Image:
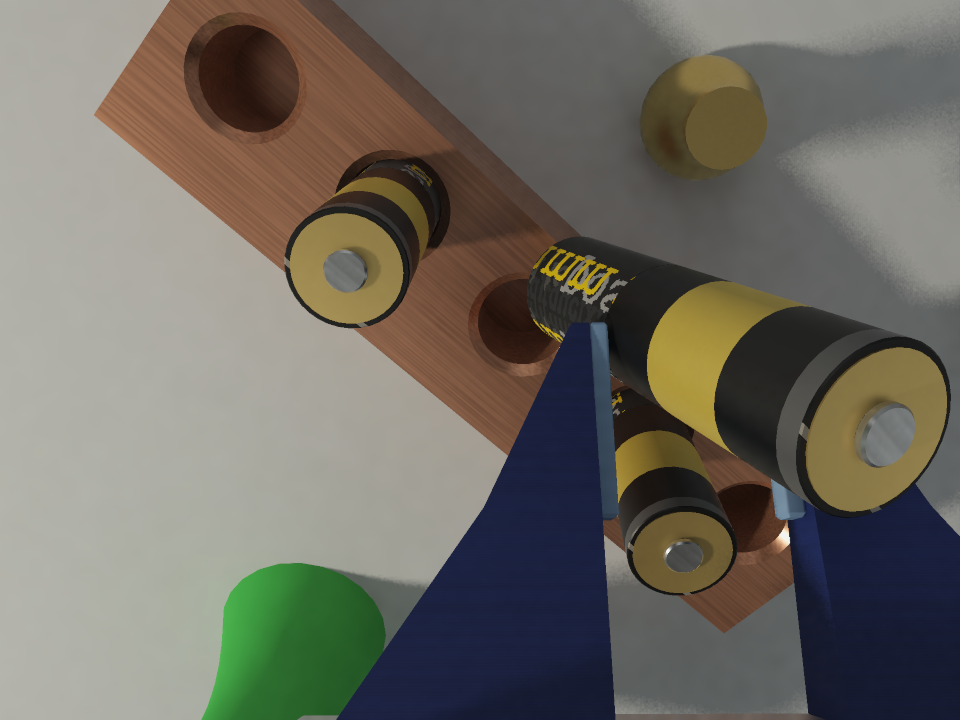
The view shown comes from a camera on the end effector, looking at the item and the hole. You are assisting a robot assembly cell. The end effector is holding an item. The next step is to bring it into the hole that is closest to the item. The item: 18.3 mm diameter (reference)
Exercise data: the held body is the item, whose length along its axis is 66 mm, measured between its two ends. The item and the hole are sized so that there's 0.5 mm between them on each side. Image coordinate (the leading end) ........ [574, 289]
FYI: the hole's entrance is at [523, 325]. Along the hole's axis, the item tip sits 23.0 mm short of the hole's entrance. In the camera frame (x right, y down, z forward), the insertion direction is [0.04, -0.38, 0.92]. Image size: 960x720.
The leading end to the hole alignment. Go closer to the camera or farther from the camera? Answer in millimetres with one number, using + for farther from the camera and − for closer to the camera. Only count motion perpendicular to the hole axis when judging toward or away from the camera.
14
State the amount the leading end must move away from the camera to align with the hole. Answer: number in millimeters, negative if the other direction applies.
14
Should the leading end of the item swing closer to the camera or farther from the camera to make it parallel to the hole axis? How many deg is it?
1° closer
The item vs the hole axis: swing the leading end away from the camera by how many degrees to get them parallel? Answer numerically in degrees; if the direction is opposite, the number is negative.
-1
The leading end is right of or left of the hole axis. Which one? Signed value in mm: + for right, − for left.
11
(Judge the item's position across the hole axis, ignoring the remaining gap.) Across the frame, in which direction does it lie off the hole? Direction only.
right
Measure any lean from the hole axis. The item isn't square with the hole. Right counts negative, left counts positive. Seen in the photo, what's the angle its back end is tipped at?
-22°
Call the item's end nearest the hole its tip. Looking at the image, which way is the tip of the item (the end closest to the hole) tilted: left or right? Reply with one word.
left
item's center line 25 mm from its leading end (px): [651, 325]
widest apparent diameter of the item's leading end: 106 px
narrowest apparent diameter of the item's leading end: 92 px
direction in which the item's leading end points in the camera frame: [-0.33, -0.28, 0.90]
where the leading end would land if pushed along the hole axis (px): [566, 254]
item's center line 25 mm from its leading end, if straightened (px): [588, 341]
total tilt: 22°
